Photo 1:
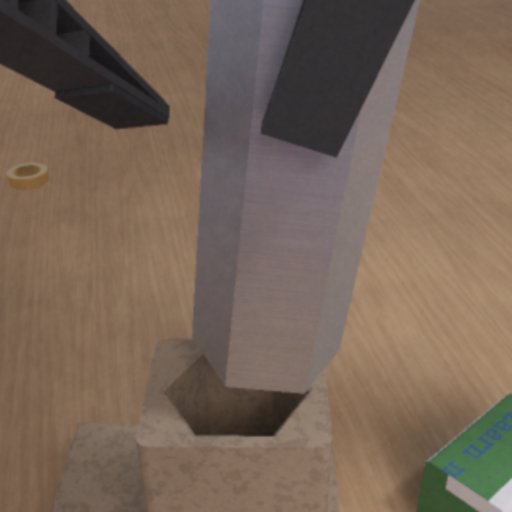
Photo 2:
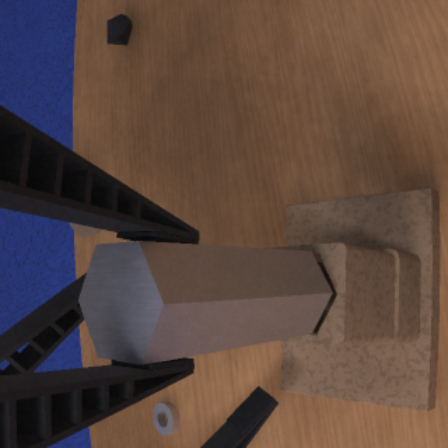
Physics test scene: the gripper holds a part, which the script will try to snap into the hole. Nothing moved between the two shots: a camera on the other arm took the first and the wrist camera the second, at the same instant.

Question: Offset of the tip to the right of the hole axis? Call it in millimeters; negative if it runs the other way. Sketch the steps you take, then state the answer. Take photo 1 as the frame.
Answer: Tip at [265, 343], hole at [236, 388]
Gap along the axis ≈ 13.4 mm
Pushed straight in, it lands at [266, 388]
Its miss has a component of 29.5 px right
Scale that way ≈ 4.21 px/mm
Offset = 29.5 / 4.21 = 7.0 mm
Answer: 7.0
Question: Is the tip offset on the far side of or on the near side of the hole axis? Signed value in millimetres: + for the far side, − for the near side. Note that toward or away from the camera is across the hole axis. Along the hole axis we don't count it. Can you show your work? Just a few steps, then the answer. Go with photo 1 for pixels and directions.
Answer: Photo 1: tip at [265, 343], hole at [236, 388]
Photo 2: tip at [291, 292], hole at [299, 293]
Let g be the gap along the axis, d the offset away from photo 1's camera, and s the offset to the right in photo 1
s ≈ 7.0 mm
In photo 1 it looks 9.8 mm out along the axis: 0.75 g + 0.66 d - 0.02 s = 9.8
In photo 2 it looks -0.4 mm across the axis (down is positive): -1.0 d - 0.08 s = -0.4
Solving: g = 13.4 mm, d = -0.2 mm
Answer: -0.2
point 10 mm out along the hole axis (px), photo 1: [235, 355]
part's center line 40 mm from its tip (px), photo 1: [287, 190]
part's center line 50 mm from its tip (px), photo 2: [198, 297]
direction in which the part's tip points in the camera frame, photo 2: [0.59, 0.01, 0.81]
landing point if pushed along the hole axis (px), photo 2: [313, 293]
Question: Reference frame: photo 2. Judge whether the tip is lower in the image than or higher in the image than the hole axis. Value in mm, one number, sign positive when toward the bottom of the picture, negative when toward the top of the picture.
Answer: -0.4
